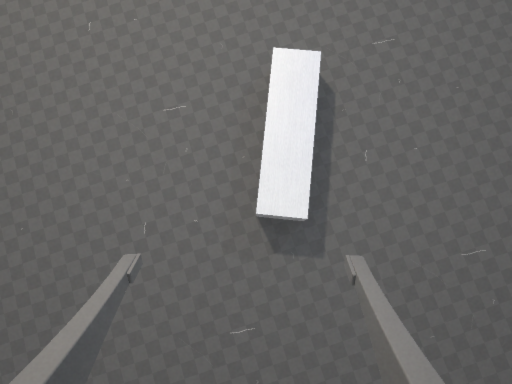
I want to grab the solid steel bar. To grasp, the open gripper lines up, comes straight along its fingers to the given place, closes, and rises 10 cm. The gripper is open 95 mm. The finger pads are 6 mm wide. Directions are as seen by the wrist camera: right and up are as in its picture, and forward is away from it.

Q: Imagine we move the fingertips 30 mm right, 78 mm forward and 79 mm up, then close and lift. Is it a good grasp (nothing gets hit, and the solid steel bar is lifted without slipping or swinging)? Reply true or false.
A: true
